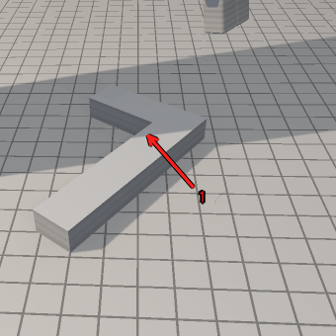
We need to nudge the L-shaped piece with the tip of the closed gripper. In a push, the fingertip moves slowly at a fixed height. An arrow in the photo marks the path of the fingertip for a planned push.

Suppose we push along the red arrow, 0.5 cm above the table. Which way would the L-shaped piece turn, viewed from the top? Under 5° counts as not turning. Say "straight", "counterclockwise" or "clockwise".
counterclockwise
